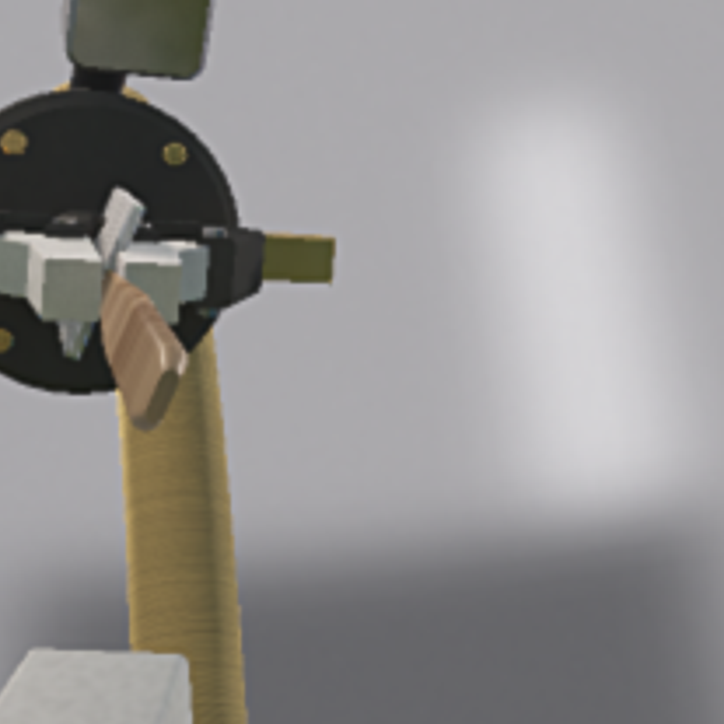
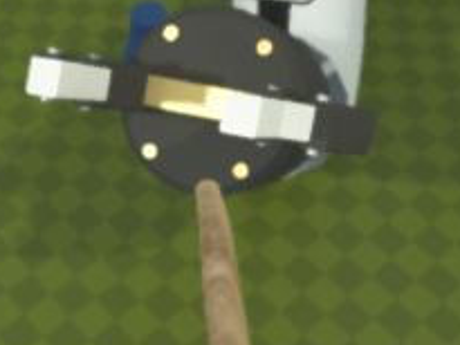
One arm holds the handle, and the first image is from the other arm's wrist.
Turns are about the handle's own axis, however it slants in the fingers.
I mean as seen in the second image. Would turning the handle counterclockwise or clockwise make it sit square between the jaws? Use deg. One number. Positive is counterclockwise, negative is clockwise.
-19.2
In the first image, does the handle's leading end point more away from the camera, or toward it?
toward
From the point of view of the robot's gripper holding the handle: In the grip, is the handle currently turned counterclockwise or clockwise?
counterclockwise
